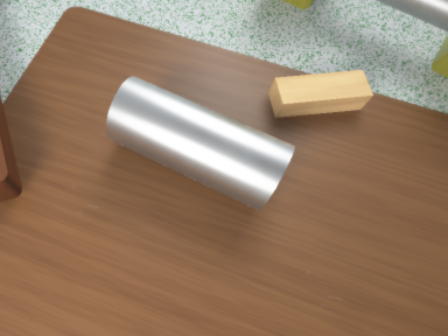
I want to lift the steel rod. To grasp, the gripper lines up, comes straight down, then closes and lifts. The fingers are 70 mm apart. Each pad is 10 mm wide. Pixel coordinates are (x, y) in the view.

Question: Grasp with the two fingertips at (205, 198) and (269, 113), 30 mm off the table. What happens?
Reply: It slips out of the fingers as they lift.
